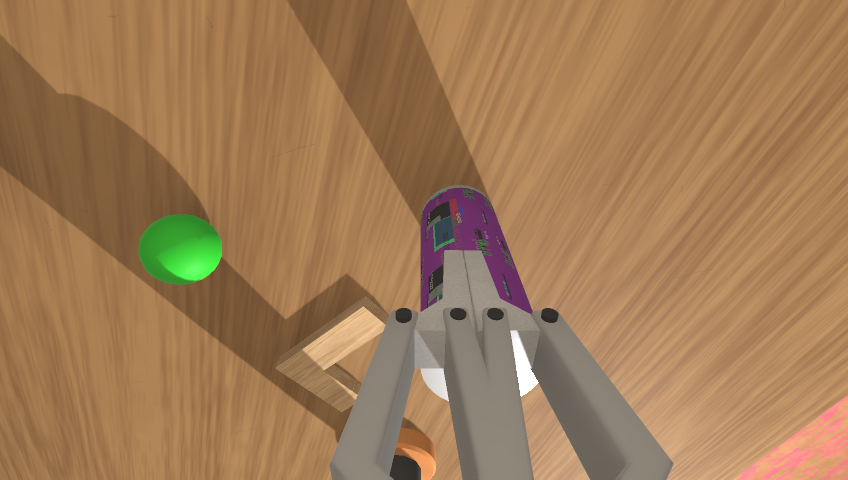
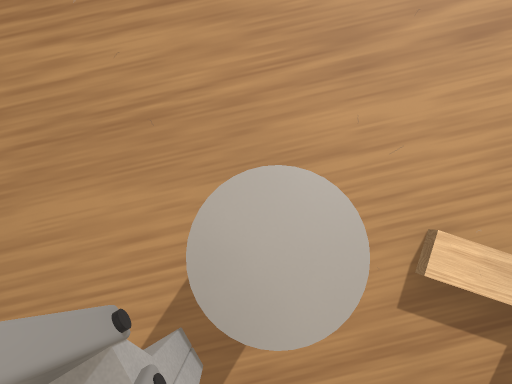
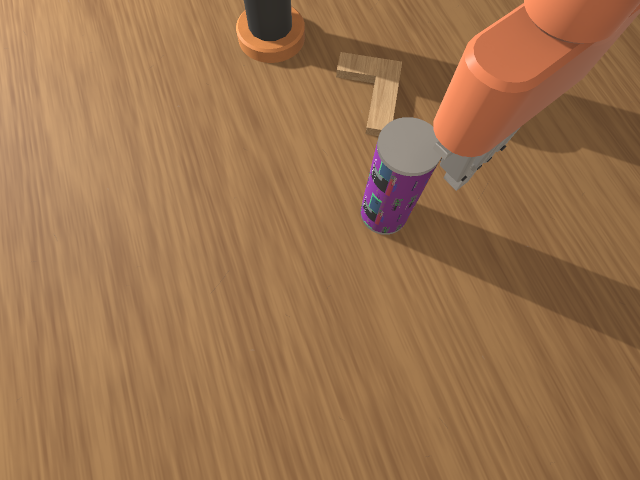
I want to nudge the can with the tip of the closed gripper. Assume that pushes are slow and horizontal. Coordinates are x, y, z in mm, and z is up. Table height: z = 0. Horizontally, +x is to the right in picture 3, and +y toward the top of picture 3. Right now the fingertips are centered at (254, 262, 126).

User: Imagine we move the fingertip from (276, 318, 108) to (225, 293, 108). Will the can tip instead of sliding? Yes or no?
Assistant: Yes
